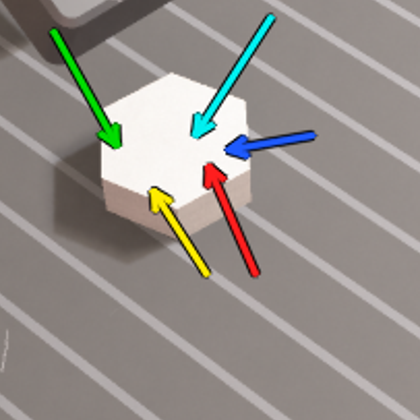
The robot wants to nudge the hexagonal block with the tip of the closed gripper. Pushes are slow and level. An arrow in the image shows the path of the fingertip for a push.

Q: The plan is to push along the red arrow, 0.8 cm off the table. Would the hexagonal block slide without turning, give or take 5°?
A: No.

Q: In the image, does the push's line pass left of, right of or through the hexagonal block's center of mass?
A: Right of it

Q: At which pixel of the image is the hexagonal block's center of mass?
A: (175, 155)

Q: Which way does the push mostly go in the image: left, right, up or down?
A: up

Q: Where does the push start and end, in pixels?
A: From (255, 273) to (209, 167)
